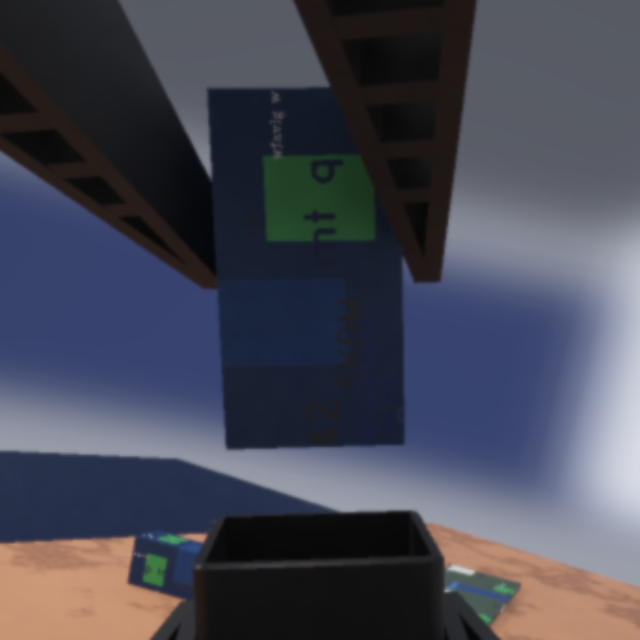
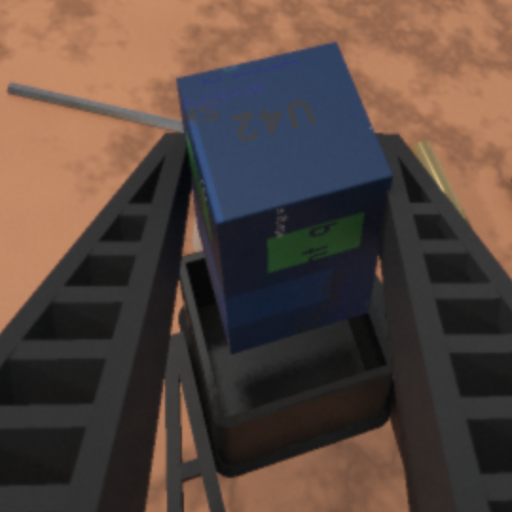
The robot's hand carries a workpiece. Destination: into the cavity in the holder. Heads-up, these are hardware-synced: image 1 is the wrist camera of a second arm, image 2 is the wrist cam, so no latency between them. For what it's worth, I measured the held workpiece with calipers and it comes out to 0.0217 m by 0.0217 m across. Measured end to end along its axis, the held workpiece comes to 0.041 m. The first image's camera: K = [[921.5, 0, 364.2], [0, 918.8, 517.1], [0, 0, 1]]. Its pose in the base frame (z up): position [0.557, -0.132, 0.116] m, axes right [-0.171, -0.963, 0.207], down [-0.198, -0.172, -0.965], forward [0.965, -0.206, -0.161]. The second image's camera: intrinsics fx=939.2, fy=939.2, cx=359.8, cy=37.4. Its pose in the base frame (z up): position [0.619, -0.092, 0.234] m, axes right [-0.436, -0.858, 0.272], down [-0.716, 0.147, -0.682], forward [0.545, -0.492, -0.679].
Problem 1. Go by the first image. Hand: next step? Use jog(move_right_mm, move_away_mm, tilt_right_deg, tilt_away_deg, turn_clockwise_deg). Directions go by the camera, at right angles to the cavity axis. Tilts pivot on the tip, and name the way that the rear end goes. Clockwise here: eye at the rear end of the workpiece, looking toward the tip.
jog(0.0, -1.6, 0, 0, 0)

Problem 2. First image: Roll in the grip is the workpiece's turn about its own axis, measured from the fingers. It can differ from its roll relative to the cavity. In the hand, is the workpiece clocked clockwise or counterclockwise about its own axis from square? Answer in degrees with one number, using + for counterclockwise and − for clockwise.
17
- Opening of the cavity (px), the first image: [318, 534]
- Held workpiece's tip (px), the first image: [315, 437]
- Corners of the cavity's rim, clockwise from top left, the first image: [225, 516], [408, 511], [432, 555], [204, 563]
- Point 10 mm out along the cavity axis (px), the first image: [316, 460]
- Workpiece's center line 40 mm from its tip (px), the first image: [305, 117]
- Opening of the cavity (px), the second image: [283, 312]
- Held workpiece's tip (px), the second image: [281, 269]
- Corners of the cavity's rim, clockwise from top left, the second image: [184, 262], [335, 221], [387, 364], [223, 418]
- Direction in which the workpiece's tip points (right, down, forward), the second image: [-0.07, 0.63, 0.77]
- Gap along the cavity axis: 13 mm
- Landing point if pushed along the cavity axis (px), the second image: [280, 303]
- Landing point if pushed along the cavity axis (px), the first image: [318, 531]

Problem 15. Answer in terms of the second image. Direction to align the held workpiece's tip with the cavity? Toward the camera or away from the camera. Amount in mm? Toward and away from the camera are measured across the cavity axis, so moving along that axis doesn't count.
Toward, 2 mm

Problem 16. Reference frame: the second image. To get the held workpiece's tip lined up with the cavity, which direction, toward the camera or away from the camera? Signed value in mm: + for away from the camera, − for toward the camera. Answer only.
-2
